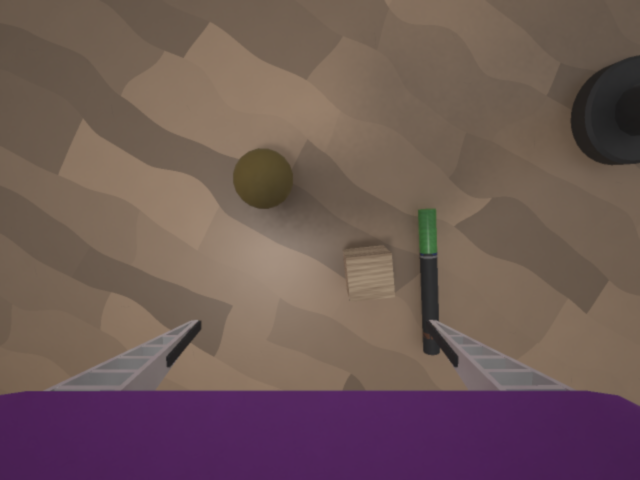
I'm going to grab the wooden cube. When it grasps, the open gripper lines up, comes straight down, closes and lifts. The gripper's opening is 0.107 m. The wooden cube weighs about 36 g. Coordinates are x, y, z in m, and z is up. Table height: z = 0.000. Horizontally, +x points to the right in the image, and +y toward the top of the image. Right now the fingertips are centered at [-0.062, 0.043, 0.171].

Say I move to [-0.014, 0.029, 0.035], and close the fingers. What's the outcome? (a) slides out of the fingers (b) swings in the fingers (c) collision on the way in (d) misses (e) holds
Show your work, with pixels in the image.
Open fingertips: [309, 278] and [432, 278]
Their height above the table: 0.035 m
Way in: clear.
The fingers overlap it by 0.004 m from their tips.
Width at the pads: 0.039 m
Once gripped, the pads press on it about 5° from head-on.
Weight: about 36 g
Center of mass: [367, 272], 0.002 m horizontally from the middle of where it's gripped
The pads can hold that.
Answer: e
